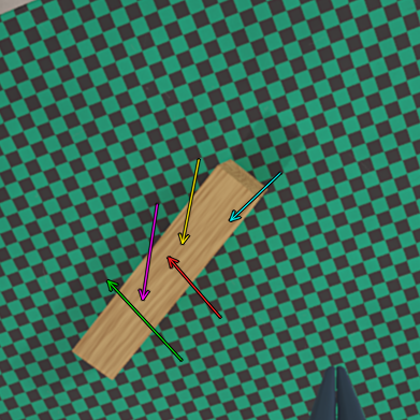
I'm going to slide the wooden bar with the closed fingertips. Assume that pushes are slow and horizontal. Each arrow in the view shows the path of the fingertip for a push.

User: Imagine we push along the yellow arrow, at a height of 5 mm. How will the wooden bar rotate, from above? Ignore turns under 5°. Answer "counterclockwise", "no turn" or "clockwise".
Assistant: clockwise
